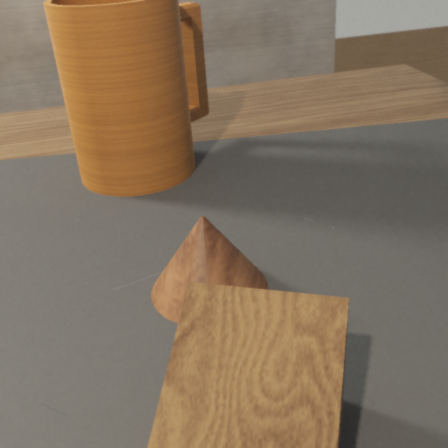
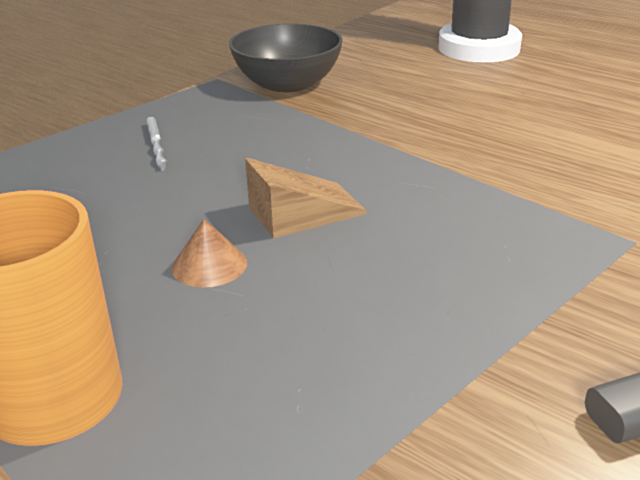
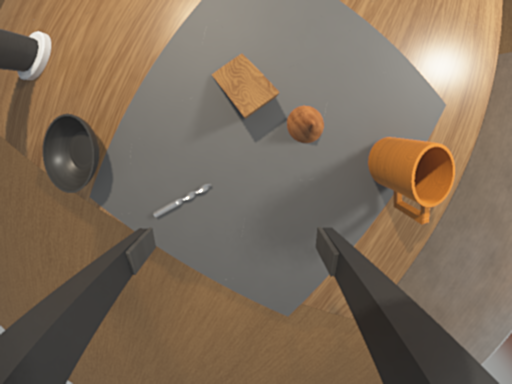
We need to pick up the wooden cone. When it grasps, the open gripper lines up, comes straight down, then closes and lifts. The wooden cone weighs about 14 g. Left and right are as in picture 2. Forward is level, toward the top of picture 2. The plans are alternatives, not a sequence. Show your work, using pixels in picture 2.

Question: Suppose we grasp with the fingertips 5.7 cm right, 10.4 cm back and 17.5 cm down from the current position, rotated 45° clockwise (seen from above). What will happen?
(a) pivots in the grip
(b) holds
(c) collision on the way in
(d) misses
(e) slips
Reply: Open fingertips: (162, 273) and (279, 230)
Their height above the table: 2.1 cm
Way in: clear.
Between the pads: nothing. They close 0.5 cm to the side of it.
Answer: d

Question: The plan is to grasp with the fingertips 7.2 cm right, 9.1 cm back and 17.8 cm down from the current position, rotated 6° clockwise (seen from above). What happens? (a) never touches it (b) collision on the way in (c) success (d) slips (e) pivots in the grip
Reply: Open fingertips: (224, 279) and (270, 211)
Their height above the table: 1.8 cm
Way in: a finger hits the wedge at (270, 183).
Answer: b
